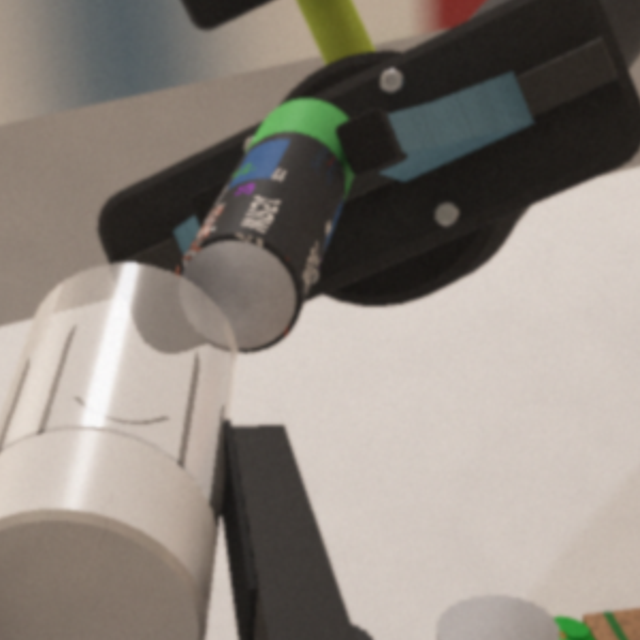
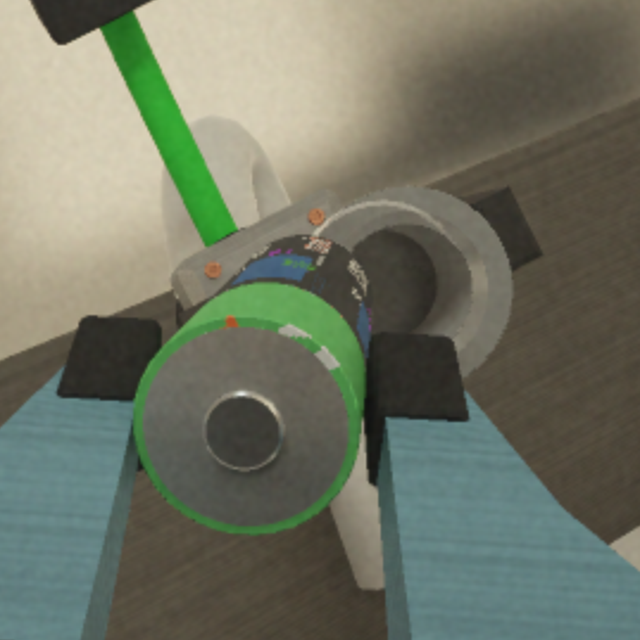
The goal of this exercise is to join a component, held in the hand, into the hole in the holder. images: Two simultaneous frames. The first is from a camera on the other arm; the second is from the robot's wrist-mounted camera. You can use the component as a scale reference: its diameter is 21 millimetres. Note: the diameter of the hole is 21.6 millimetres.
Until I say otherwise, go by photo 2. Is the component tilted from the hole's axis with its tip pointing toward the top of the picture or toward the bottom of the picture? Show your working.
Tip at x=303, y=303
50 mm back along its center line: x=267, y=378
If it were straight, that would be at x=314, y=322
The difference has a component of 56.8 px toward the bottom of the picture
At about 9.26 px/mm, that's 56.8 / 9.26 = 6.1 mm
Its tail end leans asin(6.1 / 50) = 7° that way, so its tip points toward the top of the picture
=> up
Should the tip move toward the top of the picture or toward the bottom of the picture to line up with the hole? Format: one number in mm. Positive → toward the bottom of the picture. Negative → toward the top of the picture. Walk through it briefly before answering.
Tip at x=303, y=303, hole at x=406, y=291
Gap along the axis ≈ 10.6 mm
Pushed straight in, it lands at x=301, y=301
Its miss has a component of 9.8 px toward the bottom of the picture
Scale that way ≈ 6.26 px/mm
Offset = 9.8 / 6.26 = 1.6 mm
=> -1.6
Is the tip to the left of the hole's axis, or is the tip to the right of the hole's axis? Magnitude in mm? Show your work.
Tip at x=303, y=303, hole at x=406, y=291
Gap along the axis ≈ 10.6 mm
Pushed straight in, it lands at x=301, y=301
Its miss has a component of 104.8 px left
Scale that way ≈ 6.32 px/mm
Offset = 104.8 / 6.32 = 16.6 mm
=> 16.6 mm left
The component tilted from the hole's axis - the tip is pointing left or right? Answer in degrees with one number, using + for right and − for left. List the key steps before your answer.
Tip at x=303, y=303
50 mm back along its center line: x=267, y=378
If it were straight, that would be at x=314, y=322
The difference has a component of 46.6 px left
At about 9.35 px/mm, that's 46.6 / 9.35 = 5.0 mm
Its tail end leans asin(5.0 / 50) = 6° that way, so its tip points right
=> 6
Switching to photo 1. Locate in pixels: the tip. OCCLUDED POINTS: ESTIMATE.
x=236, y=296
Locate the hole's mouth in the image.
x=132, y=357
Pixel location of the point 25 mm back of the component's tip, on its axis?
x=265, y=235
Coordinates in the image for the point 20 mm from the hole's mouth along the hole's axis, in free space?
x=146, y=295
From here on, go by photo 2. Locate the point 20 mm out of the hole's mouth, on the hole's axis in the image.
x=422, y=295
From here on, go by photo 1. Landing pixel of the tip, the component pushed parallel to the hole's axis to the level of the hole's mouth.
x=232, y=329
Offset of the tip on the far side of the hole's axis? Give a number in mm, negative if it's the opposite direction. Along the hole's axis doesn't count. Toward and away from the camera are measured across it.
-8.2
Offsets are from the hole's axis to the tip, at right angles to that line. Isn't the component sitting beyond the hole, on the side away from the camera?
No
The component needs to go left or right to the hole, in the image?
Left
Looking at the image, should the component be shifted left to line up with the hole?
Yes
